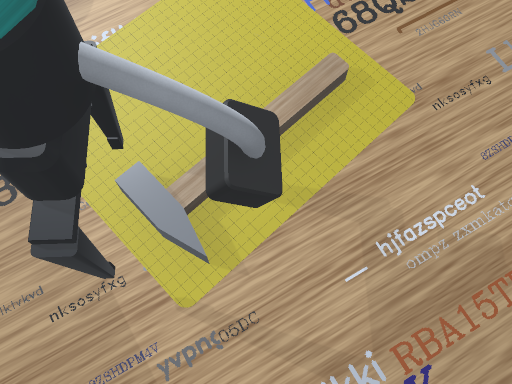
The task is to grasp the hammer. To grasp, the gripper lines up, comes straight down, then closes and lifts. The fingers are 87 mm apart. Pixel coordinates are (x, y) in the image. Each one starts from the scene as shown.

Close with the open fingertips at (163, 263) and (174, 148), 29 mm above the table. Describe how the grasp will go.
The fingers miss it, and close on air.

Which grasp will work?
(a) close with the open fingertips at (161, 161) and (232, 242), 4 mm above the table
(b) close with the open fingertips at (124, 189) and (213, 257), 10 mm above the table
(a)
